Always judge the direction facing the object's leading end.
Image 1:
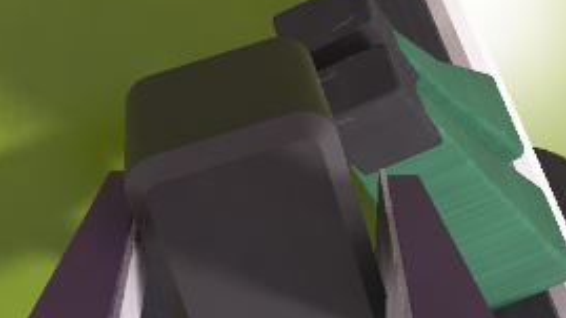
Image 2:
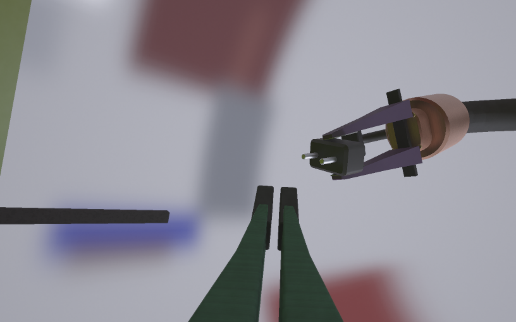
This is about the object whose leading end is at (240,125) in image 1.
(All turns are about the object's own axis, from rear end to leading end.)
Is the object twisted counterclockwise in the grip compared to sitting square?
no
